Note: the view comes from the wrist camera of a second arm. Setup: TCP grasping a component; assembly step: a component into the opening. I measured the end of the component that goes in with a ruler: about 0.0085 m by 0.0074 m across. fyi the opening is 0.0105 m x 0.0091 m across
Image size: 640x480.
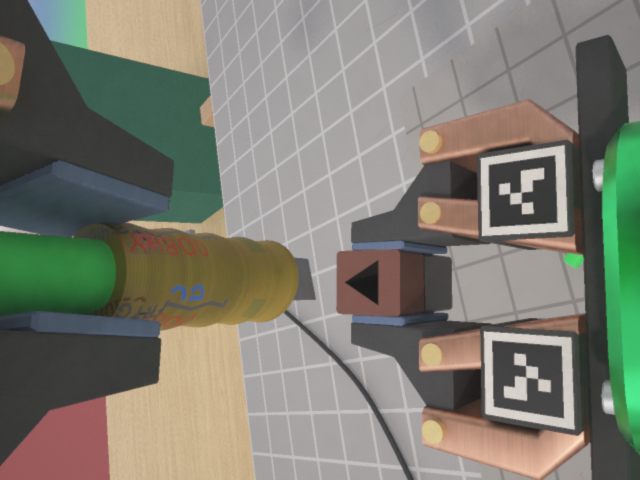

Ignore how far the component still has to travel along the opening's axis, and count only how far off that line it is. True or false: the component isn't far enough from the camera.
False
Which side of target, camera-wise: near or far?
Far.
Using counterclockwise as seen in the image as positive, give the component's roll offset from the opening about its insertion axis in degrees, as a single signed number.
14
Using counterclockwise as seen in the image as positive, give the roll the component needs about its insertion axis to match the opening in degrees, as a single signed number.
-14
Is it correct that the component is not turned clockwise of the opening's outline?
Yes
